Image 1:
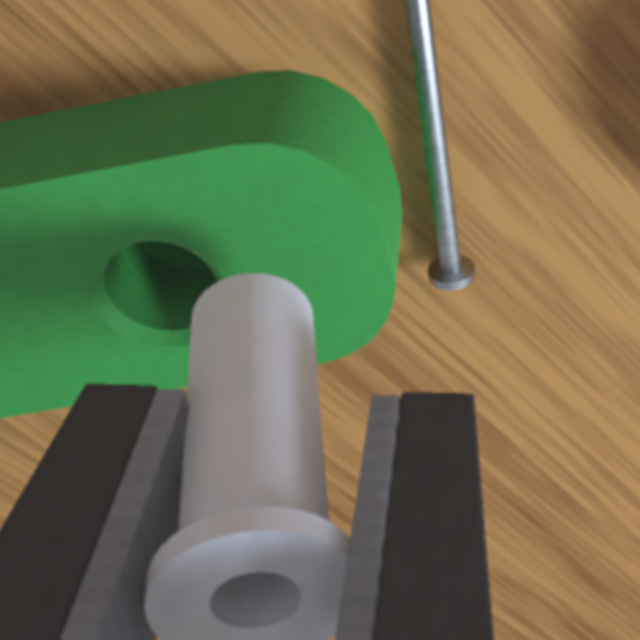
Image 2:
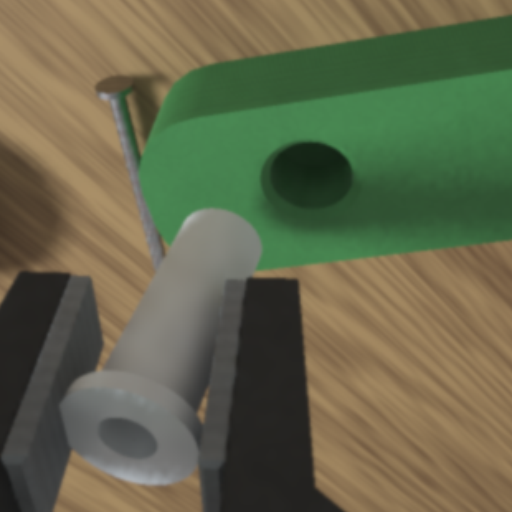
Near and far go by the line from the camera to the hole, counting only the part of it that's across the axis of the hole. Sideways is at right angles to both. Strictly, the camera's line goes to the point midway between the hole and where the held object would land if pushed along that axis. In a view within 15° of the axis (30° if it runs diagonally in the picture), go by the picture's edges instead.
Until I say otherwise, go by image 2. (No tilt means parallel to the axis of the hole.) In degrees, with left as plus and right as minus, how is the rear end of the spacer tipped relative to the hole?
+9°

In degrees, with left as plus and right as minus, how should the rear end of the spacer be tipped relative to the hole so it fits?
-9°

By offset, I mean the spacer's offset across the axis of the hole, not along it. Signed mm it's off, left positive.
11 mm

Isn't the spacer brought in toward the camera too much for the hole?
No
